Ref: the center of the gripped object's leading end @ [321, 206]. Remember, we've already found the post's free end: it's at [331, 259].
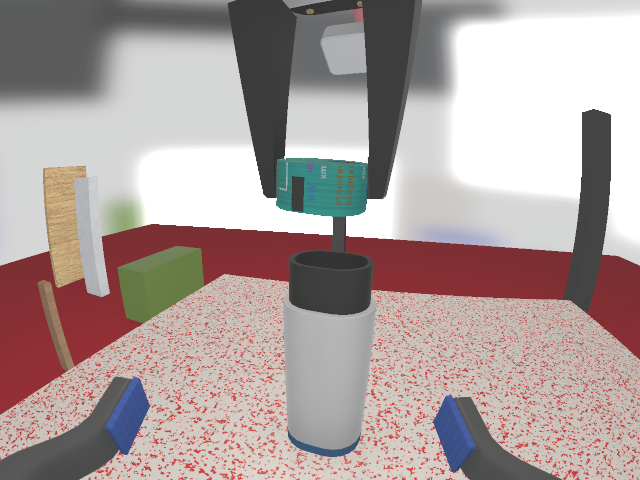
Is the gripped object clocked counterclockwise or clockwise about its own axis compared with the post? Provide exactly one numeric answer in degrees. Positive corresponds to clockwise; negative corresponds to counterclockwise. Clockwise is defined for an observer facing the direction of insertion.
0.0

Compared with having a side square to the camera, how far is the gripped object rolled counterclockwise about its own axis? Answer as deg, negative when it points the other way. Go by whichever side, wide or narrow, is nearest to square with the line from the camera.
-18.8

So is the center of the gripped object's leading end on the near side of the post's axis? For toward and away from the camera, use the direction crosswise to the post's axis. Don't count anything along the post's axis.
no

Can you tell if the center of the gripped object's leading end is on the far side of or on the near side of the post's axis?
far side

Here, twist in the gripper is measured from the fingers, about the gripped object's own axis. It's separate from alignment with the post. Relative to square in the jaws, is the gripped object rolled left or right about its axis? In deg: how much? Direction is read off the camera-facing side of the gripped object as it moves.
left, 0.5°

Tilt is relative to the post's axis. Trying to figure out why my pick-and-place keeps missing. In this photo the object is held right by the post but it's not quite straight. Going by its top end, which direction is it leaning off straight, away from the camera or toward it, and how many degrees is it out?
Toward the camera, 7.2°

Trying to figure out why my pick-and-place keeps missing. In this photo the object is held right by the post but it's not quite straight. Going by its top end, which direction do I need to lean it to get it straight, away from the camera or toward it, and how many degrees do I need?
Away from the camera, 7.2°

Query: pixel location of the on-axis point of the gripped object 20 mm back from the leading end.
[322, 167]

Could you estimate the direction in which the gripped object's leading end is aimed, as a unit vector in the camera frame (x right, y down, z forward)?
[-0.04, 0.94, 0.33]

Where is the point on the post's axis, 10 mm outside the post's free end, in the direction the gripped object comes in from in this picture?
[331, 240]

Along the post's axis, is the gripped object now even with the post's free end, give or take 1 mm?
no

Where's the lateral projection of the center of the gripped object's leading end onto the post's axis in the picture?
[332, 207]

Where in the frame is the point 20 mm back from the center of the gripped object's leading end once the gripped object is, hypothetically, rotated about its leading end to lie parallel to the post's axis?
[322, 167]

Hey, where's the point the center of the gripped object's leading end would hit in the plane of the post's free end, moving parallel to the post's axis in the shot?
[320, 255]
